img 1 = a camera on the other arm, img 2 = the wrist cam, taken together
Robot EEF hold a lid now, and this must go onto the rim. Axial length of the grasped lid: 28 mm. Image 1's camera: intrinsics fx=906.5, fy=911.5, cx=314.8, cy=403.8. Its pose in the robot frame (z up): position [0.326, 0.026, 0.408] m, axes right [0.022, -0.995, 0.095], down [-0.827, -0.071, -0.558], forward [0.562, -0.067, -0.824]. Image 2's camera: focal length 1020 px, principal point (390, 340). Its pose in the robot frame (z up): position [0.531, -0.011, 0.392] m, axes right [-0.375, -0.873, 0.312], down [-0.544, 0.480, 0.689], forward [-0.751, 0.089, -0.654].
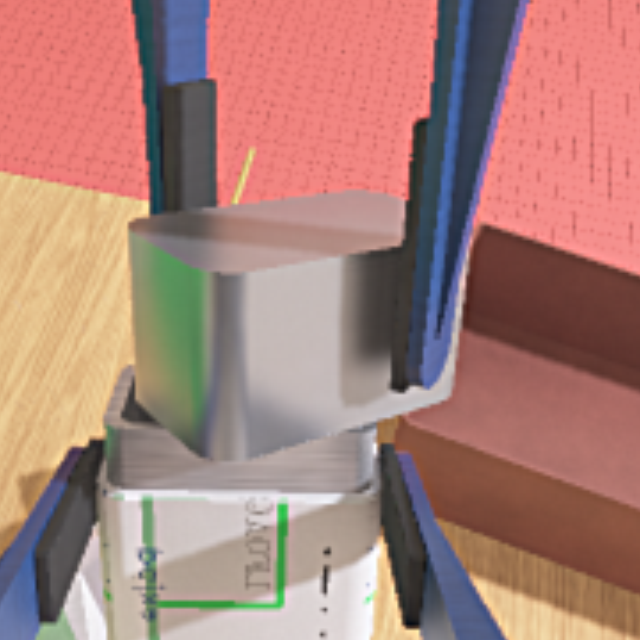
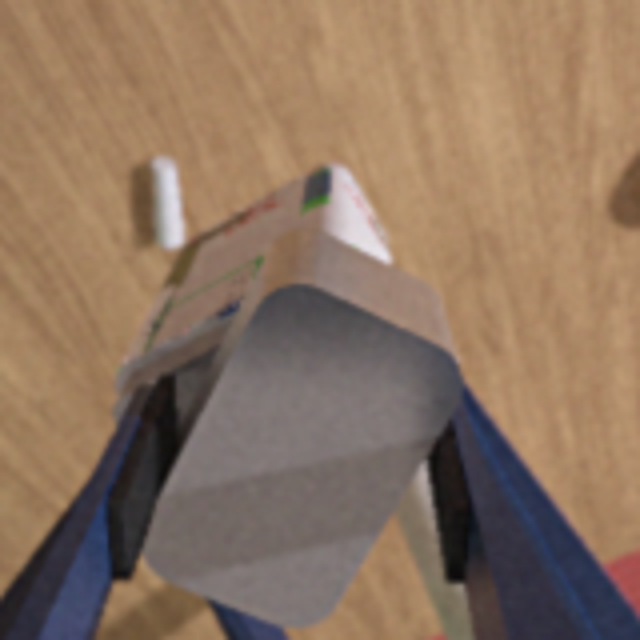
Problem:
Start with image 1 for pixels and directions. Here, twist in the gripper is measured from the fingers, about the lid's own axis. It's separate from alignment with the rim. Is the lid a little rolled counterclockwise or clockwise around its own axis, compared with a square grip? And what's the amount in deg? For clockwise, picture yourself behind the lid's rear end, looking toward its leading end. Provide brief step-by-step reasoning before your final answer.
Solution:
Across its leading end, its midline runs from (163, 428) to (410, 362)
Square in the fingers, that would run from (212, 455) to (363, 344)
So it's rolled about 26° clockwise
Final answer: Clockwise, 26 degrees

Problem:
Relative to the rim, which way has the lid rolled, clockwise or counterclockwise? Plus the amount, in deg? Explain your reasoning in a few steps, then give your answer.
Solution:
Across its leading end, its midline runs from (163, 428) to (410, 362)
Matched to the rim, that would run from (148, 389) to (444, 396)
So it's rolled about 33° counterclockwise
Final answer: Counterclockwise, 33 degrees

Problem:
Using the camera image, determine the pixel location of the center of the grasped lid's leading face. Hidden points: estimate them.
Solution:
(297, 392)

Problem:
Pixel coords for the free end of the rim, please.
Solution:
(243, 396)

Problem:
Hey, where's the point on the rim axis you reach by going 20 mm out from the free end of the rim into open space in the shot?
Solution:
(244, 278)

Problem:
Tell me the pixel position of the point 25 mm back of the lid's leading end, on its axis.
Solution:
(303, 242)

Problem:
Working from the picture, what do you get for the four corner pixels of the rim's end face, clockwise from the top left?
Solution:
(123, 362), (366, 369), (379, 433), (99, 427)

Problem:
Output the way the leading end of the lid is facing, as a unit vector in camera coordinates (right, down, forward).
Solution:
[-0.04, 0.89, 0.45]

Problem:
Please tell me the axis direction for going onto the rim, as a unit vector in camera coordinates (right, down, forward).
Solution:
[-0.04, 0.89, 0.45]

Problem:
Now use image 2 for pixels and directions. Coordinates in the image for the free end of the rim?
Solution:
(255, 405)

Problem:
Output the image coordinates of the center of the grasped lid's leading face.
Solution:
(304, 384)

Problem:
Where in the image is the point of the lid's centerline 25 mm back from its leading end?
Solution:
(298, 458)

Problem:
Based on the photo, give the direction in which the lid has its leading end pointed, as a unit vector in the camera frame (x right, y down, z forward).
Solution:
[-0.05, -0.36, 0.93]

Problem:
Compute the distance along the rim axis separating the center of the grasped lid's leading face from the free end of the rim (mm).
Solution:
1.1 mm

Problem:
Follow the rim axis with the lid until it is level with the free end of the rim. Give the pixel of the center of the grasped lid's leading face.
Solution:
(304, 382)

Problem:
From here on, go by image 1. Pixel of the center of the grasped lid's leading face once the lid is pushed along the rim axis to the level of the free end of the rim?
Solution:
(297, 398)

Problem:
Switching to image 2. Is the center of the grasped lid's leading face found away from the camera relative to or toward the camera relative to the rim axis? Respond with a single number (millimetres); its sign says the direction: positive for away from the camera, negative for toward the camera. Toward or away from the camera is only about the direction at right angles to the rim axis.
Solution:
-5.1

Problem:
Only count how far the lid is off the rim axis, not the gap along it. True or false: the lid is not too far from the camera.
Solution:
True
